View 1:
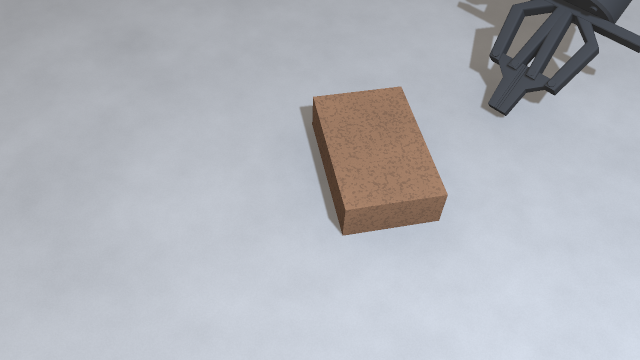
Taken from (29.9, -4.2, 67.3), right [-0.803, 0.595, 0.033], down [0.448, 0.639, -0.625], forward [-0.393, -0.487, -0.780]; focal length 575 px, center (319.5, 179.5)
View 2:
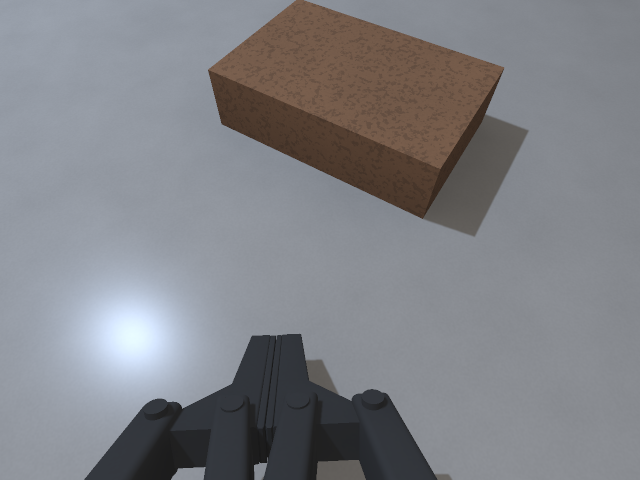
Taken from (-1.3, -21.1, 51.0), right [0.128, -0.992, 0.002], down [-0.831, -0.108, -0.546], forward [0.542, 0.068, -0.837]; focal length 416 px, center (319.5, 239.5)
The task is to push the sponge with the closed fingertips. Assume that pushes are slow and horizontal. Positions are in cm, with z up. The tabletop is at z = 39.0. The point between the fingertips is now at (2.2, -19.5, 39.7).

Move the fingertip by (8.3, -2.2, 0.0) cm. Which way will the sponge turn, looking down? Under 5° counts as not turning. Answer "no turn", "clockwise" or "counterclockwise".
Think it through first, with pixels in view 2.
The push goes from (277, 349) to (375, 145).
In view 2, it goes mostly up.
The center of mass is at (354, 97). Projected to the push's height, it's at (353, 110).
The push's line passes right of the center of mass.
Pushing up, right of the center of mass, turns it counterclockwise.
Answer: counterclockwise

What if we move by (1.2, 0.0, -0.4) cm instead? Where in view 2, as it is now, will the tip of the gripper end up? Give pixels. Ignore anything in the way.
(285, 315)
